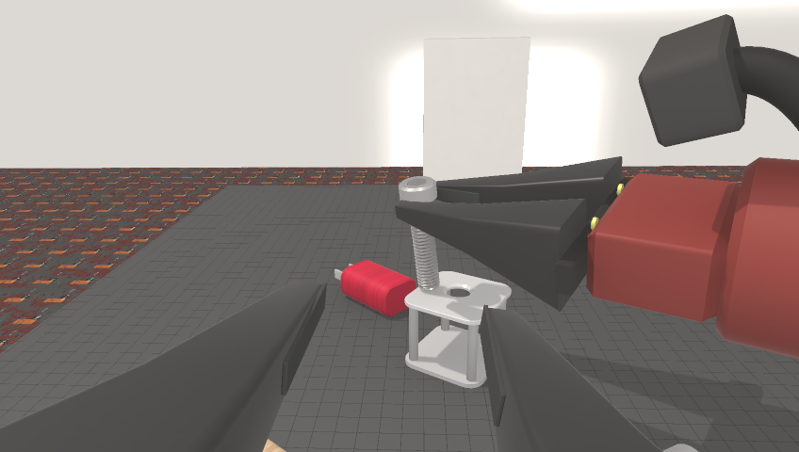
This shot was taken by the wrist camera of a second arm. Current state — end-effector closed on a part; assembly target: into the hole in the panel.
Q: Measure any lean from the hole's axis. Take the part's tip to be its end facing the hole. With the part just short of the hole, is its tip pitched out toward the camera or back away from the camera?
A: Back away from the camera
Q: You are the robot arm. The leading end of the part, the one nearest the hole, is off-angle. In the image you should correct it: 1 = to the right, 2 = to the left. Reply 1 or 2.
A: 2
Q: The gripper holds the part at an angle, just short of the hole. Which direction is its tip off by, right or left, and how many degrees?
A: Right, 6 degrees
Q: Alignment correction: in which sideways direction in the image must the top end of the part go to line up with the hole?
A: Right
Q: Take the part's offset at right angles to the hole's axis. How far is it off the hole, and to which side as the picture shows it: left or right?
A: 16 mm to the left
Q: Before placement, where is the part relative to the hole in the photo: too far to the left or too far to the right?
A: It's too far to the left.
